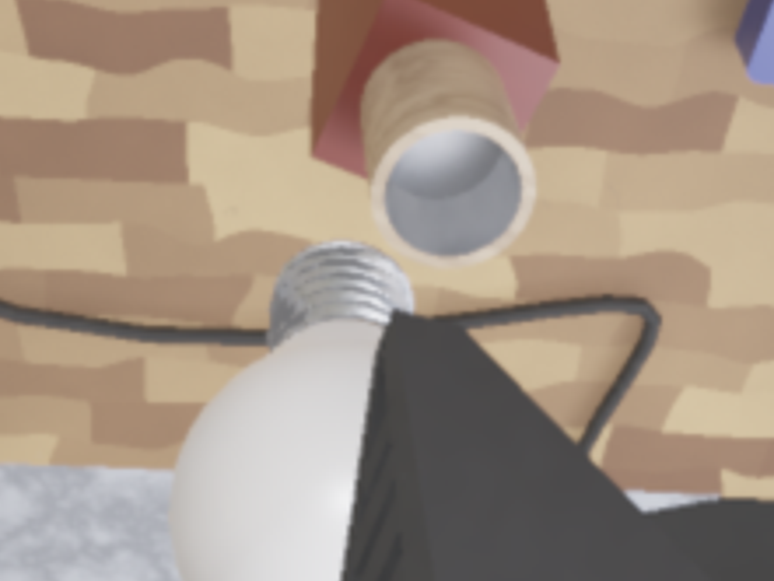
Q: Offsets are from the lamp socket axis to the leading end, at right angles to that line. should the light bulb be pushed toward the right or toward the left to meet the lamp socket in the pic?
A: toward the right
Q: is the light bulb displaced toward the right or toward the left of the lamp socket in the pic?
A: toward the left
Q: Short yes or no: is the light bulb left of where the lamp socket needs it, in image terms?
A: Yes
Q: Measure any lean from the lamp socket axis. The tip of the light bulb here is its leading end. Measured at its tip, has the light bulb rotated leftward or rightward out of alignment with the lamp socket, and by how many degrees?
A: Rightward, 2°
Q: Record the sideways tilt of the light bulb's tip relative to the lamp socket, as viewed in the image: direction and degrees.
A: Right, 2°
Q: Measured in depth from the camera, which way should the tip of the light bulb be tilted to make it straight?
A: Away from the camera
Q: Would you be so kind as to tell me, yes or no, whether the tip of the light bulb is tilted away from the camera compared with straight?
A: No
